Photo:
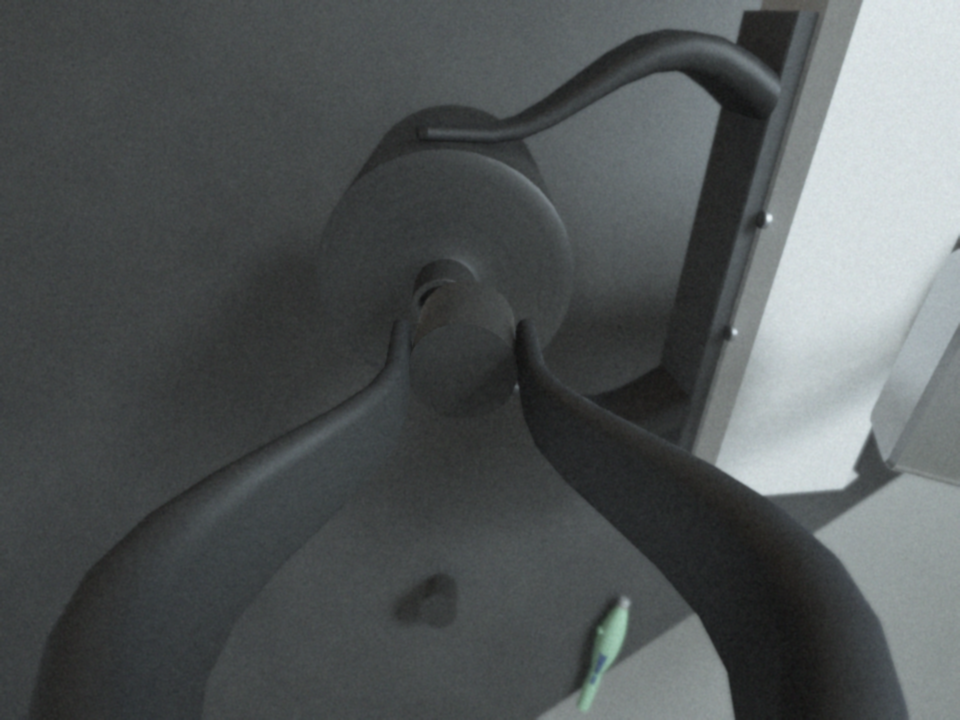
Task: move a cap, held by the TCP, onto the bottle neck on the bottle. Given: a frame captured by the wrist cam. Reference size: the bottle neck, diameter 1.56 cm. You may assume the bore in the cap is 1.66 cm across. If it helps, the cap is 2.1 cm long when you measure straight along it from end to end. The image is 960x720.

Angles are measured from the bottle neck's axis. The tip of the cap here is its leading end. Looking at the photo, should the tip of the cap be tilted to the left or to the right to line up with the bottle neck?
To the left.
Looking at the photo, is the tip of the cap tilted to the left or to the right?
To the right.
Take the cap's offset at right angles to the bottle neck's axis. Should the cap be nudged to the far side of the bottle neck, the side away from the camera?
Yes
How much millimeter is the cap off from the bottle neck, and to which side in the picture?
5.2 mm to the right
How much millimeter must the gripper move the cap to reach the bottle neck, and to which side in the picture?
5.2 mm to the left
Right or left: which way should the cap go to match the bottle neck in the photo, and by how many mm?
Left, 5.2 mm
